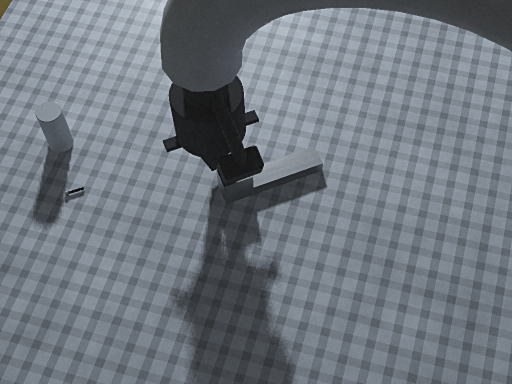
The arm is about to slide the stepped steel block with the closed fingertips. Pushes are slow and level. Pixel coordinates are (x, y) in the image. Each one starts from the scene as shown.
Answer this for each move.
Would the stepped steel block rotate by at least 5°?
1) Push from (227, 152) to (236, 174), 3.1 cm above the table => Yes
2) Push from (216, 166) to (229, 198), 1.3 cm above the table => Yes
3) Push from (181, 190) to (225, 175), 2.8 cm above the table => No
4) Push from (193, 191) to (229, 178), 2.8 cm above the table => No
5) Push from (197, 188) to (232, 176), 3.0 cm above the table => No
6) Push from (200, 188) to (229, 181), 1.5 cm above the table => No
